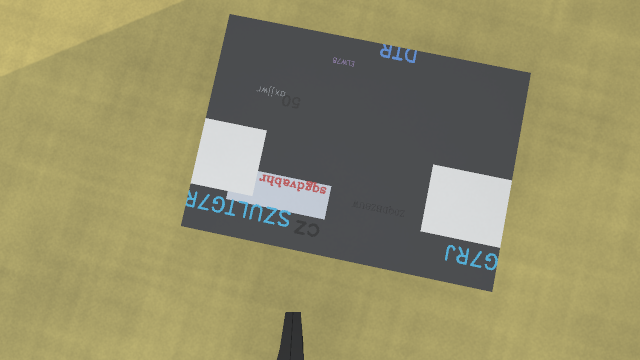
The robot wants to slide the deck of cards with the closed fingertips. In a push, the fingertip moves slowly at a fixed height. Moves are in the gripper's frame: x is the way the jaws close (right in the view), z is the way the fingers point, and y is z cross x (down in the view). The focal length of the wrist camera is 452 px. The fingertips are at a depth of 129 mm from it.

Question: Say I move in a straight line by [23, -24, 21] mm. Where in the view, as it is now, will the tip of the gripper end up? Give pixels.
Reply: [371, 211]

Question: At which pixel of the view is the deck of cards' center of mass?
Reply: [355, 153]

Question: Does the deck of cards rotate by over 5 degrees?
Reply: Yes
